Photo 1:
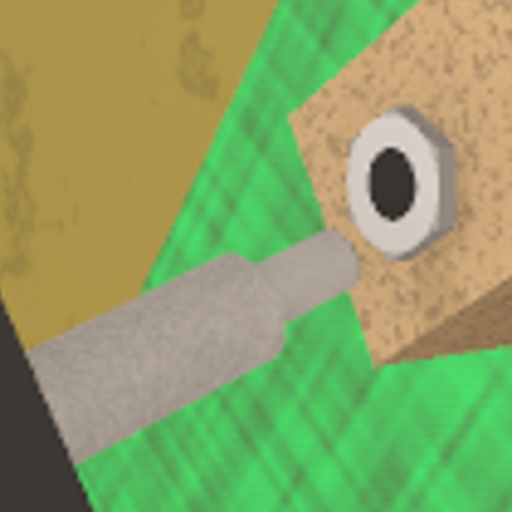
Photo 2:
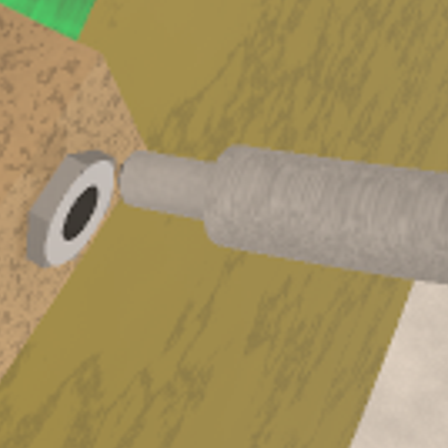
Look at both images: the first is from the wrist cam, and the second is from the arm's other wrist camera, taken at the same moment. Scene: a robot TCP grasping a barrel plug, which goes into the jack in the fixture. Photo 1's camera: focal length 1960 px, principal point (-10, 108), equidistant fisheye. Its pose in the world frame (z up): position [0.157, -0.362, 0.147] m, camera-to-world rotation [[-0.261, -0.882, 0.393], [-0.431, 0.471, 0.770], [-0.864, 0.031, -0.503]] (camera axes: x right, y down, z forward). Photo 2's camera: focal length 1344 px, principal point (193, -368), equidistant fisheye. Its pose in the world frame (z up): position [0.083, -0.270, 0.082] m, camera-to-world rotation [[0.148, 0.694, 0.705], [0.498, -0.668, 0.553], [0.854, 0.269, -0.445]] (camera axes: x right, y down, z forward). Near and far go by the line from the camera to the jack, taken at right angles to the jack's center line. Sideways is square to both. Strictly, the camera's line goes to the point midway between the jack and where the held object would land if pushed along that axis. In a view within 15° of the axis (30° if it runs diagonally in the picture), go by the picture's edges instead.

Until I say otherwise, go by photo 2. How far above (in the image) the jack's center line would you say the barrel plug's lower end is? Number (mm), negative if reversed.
+5.4
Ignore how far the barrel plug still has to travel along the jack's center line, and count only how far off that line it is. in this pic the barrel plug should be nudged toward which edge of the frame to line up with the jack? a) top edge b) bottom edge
b
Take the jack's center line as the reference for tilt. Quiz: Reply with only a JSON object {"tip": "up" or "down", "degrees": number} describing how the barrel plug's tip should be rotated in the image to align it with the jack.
{"tip": "up", "degrees": 13}
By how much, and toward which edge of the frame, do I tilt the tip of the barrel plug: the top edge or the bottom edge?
13° toward the top edge
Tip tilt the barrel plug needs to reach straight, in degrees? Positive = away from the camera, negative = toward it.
-13°
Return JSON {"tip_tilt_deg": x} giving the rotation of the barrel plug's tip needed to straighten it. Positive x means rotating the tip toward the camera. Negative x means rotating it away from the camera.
{"tip_tilt_deg": 13}
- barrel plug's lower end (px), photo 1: (344, 255)
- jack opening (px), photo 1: (392, 184)
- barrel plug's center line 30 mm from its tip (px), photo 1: (62, 402)
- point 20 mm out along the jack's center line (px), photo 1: (206, 198)
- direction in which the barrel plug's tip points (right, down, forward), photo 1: [0.83, -0.35, 0.44]
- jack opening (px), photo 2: (80, 213)
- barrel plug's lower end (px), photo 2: (128, 176)
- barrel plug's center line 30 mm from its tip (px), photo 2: (425, 225)
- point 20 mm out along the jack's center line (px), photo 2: (259, 303)
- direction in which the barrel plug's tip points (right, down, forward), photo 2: [-0.86, 0.05, 0.51]
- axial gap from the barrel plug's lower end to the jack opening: 3.8 mm
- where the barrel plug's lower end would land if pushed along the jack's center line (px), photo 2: (96, 159)
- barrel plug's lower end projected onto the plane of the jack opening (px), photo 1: (377, 251)
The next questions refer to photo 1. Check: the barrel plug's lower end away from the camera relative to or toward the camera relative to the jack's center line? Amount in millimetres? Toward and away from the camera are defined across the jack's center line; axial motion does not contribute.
away, 2.7 mm
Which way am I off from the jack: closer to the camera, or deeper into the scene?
Deeper into the scene.
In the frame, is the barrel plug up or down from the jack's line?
It's down from the line in the frame.
